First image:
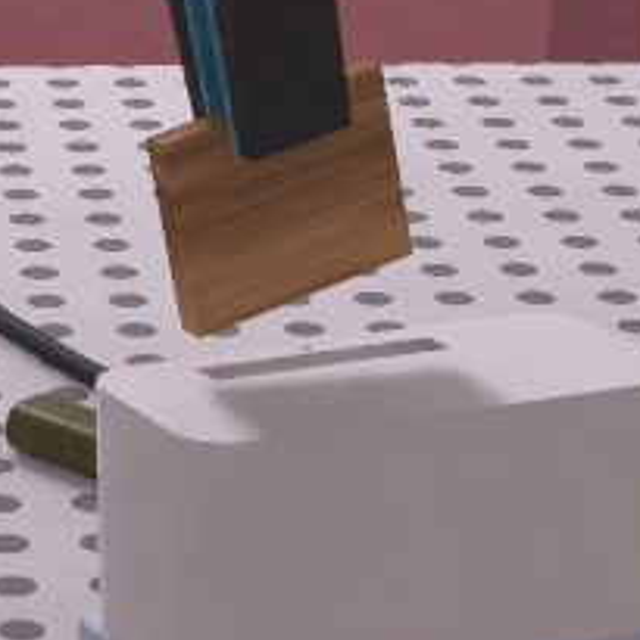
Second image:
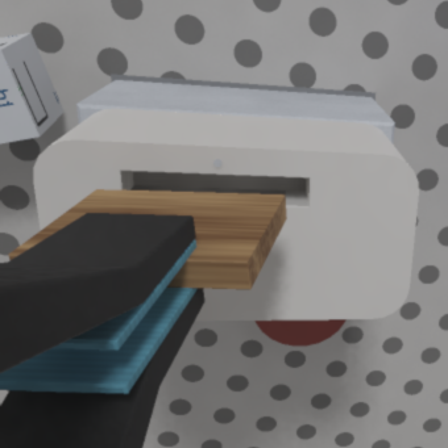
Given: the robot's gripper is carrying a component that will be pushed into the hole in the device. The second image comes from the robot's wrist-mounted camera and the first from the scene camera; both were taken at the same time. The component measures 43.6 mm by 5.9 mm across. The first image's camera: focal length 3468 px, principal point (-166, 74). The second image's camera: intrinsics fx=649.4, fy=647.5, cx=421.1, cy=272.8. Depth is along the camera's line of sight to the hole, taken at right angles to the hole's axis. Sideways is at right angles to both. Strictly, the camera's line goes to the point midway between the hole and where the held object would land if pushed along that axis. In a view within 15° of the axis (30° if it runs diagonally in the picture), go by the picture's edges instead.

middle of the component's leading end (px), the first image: (298, 291)
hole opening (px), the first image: (324, 358)
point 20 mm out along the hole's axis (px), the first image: (323, 247)
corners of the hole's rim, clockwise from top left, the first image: (196, 369), (429, 337), (450, 347), (215, 380)
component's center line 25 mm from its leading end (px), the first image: (274, 159)
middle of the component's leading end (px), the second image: (192, 203)
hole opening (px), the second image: (218, 189)
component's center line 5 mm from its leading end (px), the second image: (185, 211)
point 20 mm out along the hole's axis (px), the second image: (212, 214)
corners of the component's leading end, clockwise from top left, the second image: (96, 188), (285, 194), (287, 218), (101, 212)
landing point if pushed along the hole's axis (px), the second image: (198, 188)
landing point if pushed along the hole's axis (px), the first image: (299, 361)

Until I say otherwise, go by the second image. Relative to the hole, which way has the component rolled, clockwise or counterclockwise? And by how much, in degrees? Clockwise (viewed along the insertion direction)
counterclockwise, 4°

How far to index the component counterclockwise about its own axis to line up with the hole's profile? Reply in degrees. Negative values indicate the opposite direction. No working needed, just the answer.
-4

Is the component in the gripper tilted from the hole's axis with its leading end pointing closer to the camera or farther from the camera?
closer

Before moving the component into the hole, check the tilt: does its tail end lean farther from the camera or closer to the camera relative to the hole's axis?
farther

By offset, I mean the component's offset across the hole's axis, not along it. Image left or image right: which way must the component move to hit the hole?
Image right

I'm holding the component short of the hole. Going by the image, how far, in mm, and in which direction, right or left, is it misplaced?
5 mm, left

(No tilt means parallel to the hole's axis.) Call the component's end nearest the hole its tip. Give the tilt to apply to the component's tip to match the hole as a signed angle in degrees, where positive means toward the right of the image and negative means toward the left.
-10°

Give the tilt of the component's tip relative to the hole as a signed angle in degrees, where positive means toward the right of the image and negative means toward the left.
+10°

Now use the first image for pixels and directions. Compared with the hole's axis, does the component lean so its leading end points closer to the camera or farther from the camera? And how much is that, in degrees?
farther, 9°
